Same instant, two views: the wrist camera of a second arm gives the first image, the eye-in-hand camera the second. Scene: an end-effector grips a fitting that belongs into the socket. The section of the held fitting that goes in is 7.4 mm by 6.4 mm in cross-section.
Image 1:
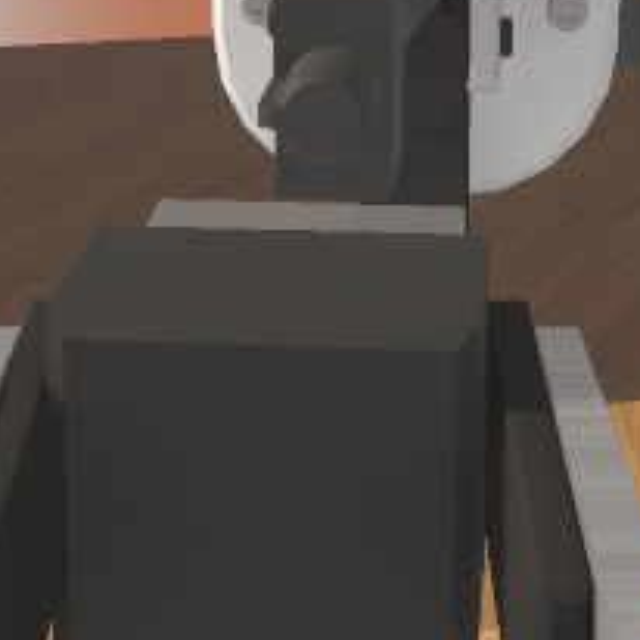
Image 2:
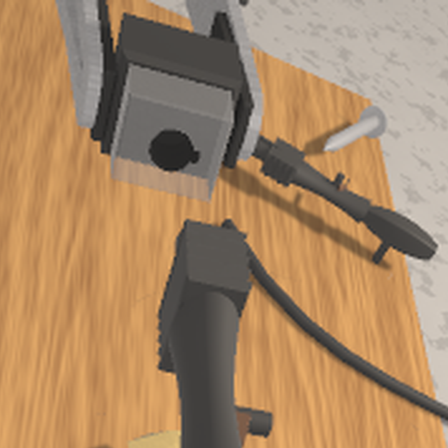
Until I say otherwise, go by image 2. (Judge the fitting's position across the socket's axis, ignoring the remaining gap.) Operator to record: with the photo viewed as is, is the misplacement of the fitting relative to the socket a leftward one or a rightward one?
Rightward
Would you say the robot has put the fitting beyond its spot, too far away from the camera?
No
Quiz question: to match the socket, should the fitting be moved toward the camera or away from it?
Away from it
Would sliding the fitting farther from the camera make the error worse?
No
